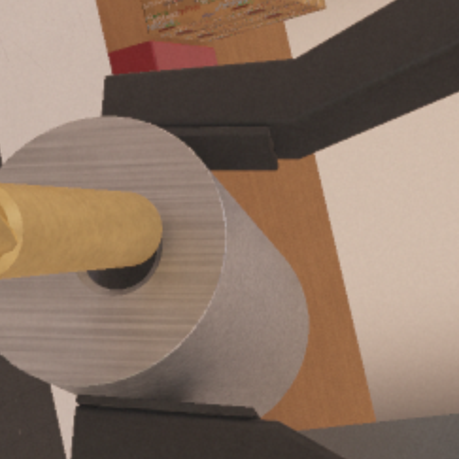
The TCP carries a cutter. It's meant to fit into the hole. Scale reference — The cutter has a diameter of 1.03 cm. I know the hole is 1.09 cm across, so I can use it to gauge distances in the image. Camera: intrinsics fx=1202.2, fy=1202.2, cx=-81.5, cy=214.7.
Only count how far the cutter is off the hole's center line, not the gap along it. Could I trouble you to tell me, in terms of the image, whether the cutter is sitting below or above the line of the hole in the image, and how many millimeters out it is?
Above, 2 mm
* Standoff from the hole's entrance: 2 mm
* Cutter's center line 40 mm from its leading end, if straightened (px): (8, 127)
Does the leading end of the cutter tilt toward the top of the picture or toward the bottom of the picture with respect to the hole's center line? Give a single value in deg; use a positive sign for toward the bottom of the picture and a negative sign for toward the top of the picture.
-17
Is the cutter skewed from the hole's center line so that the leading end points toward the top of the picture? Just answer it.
Yes
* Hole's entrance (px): (116, 250)
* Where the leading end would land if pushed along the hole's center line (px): (132, 232)
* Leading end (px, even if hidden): (128, 229)
